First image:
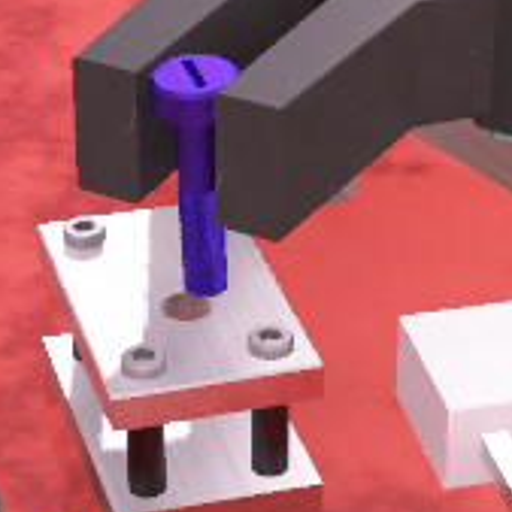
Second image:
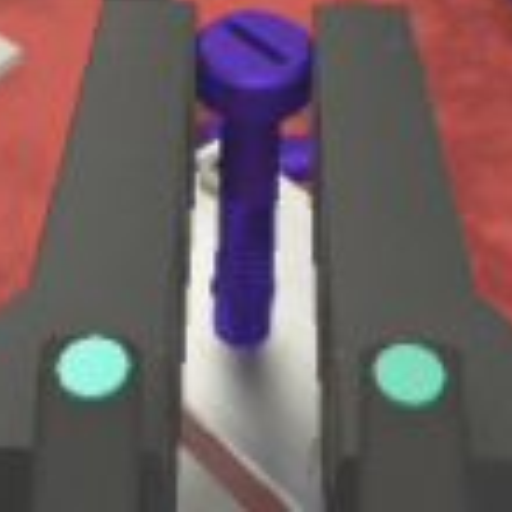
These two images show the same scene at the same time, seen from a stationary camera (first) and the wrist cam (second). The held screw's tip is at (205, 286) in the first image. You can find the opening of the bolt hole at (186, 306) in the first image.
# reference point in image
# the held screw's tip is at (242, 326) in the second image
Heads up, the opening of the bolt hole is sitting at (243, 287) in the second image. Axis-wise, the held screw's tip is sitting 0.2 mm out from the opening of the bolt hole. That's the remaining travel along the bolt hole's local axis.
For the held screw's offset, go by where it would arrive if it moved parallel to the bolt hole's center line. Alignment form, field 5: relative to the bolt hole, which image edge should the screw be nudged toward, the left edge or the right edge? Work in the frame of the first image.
Left edge
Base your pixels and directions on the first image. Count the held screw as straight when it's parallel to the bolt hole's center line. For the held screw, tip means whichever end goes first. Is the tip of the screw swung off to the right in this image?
Yes.
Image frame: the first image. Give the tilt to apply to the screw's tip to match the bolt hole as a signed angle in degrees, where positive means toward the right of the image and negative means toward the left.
-2.1°
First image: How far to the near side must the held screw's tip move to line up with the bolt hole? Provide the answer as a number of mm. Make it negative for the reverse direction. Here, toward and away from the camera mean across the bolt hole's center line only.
4.5
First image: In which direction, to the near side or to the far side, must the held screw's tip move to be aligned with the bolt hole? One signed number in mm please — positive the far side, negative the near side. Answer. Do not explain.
-4.5
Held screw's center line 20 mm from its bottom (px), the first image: (198, 151)
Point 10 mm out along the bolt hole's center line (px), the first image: (185, 240)
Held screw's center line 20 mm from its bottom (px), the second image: (250, 145)
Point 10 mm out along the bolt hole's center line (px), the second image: (243, 201)
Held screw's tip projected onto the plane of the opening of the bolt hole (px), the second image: (242, 329)
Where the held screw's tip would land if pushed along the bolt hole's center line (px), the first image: (205, 288)
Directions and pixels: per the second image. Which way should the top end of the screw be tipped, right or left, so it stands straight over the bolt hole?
It should be tipped left.
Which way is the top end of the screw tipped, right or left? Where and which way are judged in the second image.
It's tipped right.
